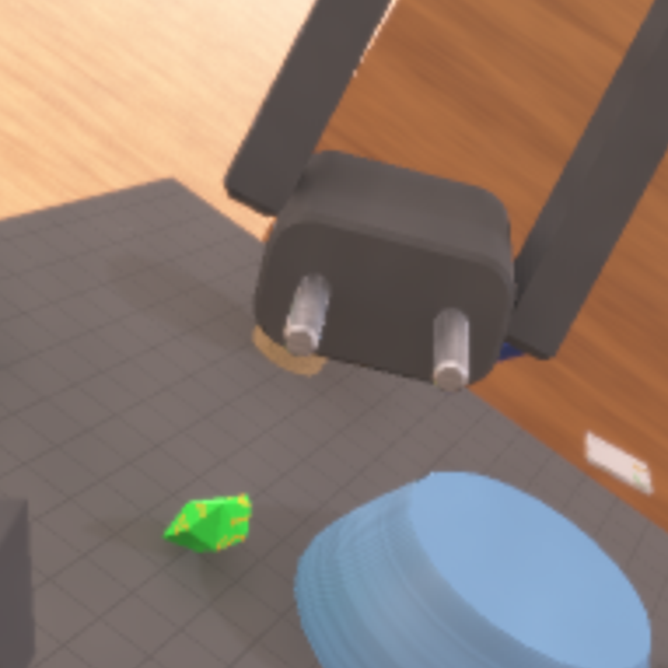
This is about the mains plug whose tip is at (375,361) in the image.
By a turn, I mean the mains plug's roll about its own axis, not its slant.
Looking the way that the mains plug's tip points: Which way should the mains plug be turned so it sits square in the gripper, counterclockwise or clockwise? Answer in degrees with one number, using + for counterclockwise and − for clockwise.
15.5
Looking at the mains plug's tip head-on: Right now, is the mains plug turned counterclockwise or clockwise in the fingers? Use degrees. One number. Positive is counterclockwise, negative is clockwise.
15.5
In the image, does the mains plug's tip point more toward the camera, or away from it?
Toward
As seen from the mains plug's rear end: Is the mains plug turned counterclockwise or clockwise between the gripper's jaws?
Clockwise
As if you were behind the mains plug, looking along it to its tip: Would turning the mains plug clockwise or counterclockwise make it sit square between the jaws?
Counterclockwise
